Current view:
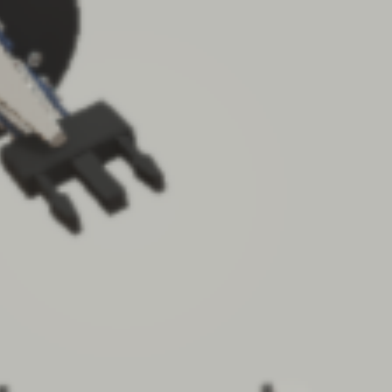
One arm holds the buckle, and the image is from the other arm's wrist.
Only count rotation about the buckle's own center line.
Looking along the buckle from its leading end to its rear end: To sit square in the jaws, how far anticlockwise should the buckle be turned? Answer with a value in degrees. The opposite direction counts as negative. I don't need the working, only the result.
+21
